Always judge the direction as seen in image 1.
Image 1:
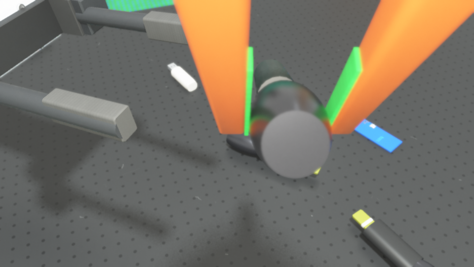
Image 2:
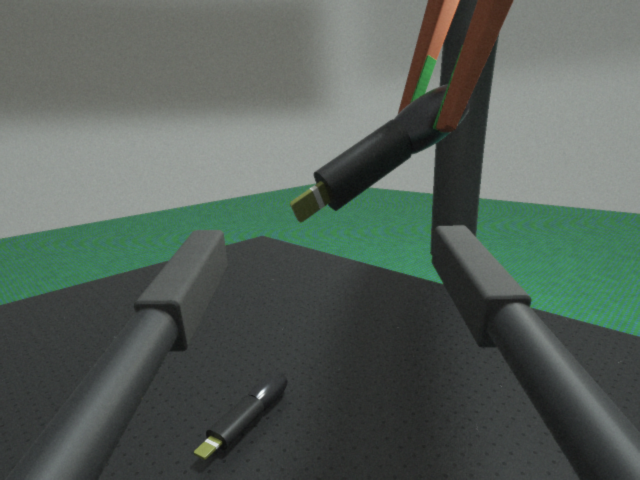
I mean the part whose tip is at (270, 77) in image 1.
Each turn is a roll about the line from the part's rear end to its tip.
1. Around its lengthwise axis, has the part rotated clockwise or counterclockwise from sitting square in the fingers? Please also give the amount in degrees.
Counterclockwise, 18 degrees
